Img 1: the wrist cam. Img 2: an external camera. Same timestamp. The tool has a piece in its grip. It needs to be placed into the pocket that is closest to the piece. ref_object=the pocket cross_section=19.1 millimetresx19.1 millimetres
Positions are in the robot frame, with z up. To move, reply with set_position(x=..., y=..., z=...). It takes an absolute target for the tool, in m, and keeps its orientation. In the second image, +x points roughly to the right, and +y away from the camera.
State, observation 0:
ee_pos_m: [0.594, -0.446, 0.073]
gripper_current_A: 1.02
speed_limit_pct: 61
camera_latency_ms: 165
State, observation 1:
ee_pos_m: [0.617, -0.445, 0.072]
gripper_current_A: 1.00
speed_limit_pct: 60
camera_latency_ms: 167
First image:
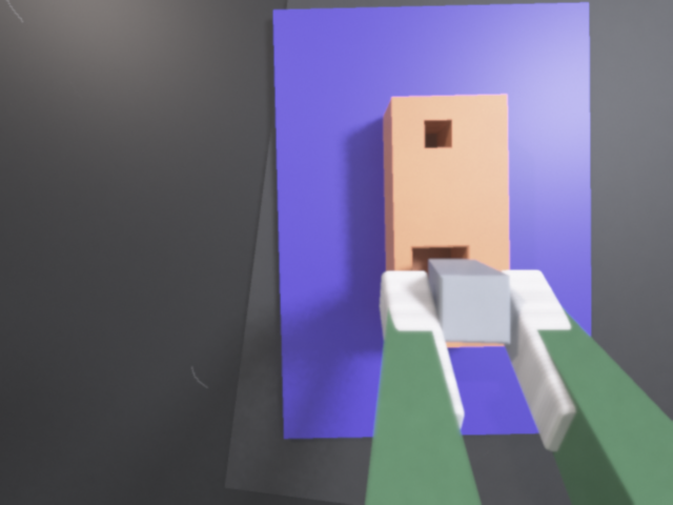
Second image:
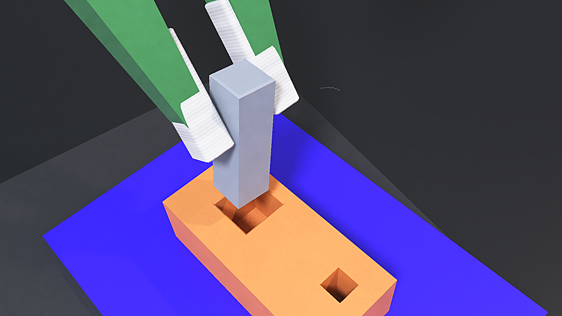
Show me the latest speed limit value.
60%

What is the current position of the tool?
[0.617, -0.445, 0.072]

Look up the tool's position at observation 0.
[0.594, -0.446, 0.073]
